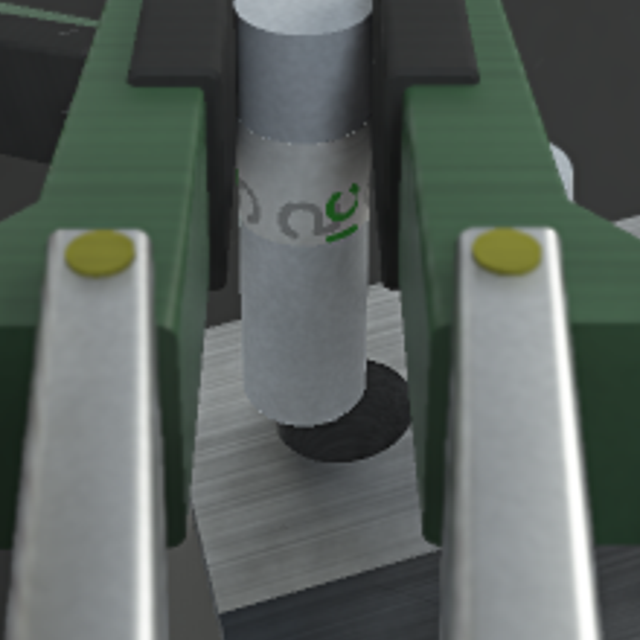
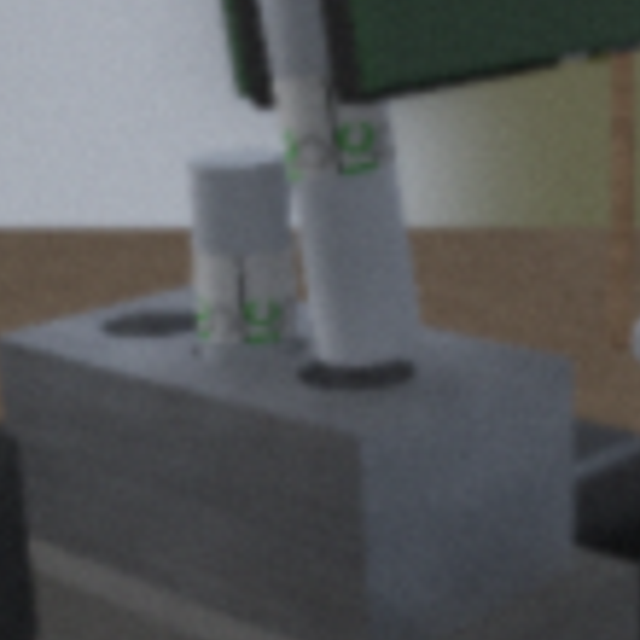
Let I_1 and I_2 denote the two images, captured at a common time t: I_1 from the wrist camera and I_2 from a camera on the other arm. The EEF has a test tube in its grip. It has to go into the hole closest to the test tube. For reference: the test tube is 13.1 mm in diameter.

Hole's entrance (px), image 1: x=344, y=408
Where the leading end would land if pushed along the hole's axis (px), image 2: x=372, y=379
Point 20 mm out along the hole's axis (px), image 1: x=323, y=263
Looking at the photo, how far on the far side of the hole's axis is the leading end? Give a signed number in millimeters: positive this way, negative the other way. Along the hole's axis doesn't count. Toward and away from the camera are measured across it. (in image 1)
0.6
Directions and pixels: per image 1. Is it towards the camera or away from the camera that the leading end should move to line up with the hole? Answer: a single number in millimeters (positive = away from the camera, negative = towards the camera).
-0.6
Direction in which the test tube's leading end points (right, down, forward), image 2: [0.15, 0.95, 0.27]
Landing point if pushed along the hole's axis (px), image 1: x=307, y=410
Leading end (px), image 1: x=304, y=387
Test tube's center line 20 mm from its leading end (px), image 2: x=346, y=194
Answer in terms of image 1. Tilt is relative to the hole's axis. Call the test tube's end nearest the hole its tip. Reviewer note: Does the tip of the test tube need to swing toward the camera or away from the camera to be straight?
The tip needs to swing 3° away from the camera.
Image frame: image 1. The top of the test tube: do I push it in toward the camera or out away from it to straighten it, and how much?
In toward the camera, 3 degrees
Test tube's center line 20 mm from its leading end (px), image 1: x=304, y=232
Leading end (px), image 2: x=371, y=354
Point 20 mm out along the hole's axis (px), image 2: x=350, y=216
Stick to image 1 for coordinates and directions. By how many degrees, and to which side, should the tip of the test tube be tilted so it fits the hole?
7° to the right
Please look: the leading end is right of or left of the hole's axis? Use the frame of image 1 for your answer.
Left
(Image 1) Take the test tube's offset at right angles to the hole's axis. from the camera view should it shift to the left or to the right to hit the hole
to the right
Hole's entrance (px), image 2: x=357, y=372
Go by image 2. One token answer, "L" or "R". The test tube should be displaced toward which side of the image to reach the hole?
L
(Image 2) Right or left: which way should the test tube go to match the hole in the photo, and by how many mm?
Left, 1.9 mm
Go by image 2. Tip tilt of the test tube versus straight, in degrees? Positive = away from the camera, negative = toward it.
-4°
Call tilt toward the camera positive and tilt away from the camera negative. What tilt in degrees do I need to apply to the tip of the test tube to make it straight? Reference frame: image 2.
-4°
